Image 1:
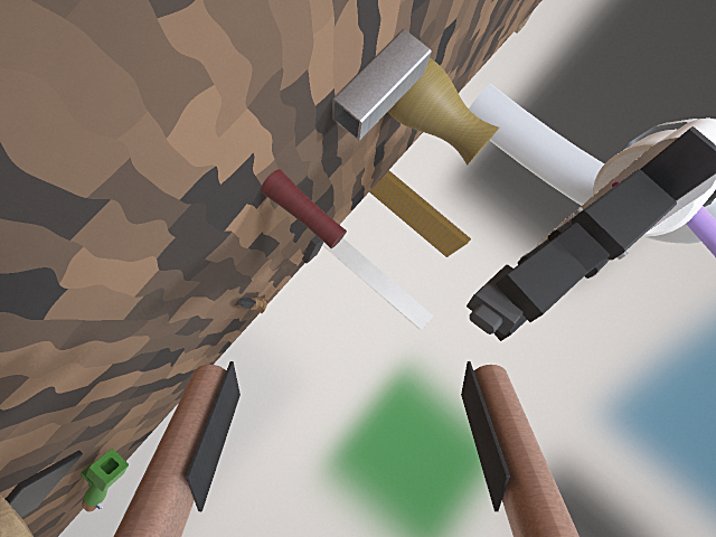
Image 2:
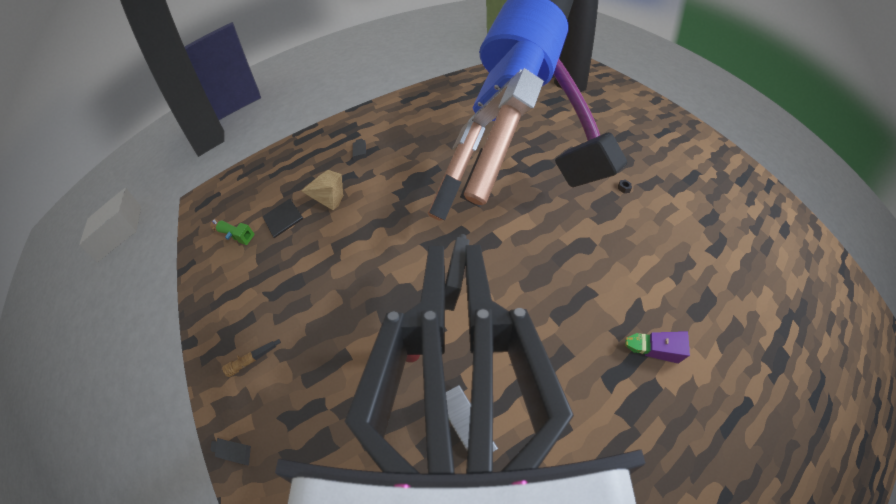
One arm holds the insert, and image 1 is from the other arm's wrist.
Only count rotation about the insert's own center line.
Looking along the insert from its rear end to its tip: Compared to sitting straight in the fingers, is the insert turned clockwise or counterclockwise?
Clockwise
